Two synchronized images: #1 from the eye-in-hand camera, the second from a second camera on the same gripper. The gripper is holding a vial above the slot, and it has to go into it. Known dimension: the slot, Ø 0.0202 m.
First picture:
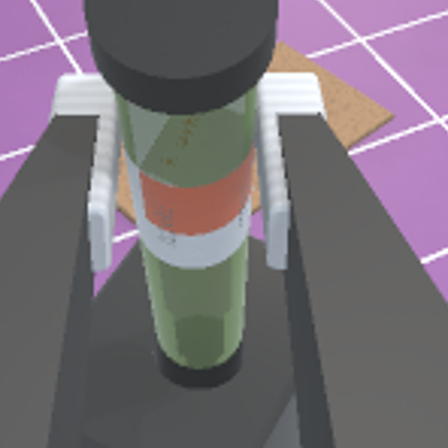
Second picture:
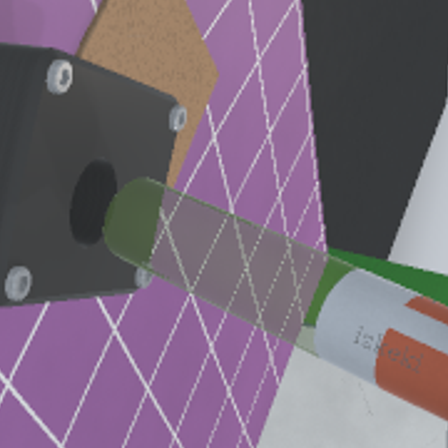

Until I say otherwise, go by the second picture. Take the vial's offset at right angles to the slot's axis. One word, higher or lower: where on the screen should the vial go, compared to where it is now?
higher
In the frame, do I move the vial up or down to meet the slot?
up
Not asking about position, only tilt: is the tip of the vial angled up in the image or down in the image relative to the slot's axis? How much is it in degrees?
up, 9°
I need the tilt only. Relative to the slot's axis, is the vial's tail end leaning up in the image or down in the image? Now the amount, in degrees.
down, 9°
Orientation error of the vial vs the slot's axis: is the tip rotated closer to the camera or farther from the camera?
farther
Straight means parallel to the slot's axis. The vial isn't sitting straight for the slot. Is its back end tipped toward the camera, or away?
Toward
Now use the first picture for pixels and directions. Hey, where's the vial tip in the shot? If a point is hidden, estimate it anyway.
(199, 328)
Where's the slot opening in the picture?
(199, 351)
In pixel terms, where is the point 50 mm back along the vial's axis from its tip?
(194, 235)
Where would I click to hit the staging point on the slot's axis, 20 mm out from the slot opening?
(198, 294)
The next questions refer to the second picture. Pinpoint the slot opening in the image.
(94, 202)
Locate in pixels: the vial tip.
(132, 216)
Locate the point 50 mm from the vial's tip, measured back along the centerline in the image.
(309, 299)
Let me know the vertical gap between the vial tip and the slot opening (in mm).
11 mm
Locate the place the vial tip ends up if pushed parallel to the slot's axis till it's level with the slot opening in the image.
(88, 207)
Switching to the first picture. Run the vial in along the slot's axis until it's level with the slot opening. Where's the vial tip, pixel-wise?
(200, 360)
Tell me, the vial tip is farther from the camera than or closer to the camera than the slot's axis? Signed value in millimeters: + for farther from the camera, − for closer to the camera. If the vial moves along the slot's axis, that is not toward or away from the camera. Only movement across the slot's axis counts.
-2
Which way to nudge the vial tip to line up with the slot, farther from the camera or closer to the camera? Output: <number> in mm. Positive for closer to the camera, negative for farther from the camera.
-2
